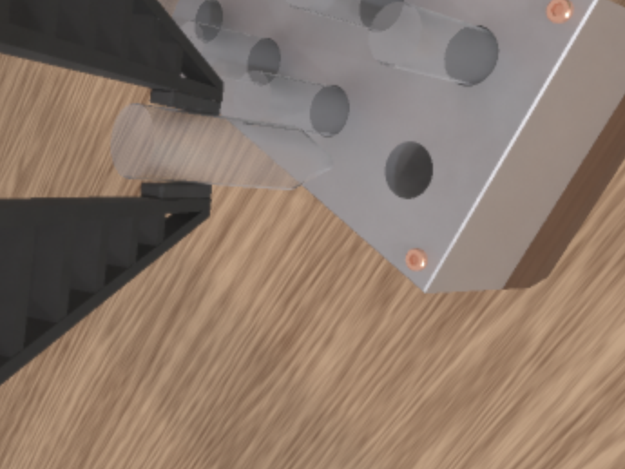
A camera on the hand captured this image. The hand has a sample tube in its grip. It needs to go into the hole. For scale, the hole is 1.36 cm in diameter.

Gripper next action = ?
Shift the sample tube 1 mm farther from the camera. Then guide it straight in.
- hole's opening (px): (408, 170)
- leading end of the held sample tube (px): (327, 162)
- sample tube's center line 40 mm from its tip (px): (177, 145)
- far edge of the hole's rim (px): (385, 167)
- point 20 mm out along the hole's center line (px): (353, 164)
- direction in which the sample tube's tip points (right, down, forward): [0.76, 0.06, 0.65]
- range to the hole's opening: 19.6 cm
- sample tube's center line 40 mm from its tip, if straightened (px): (177, 145)
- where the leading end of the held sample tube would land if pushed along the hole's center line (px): (411, 171)
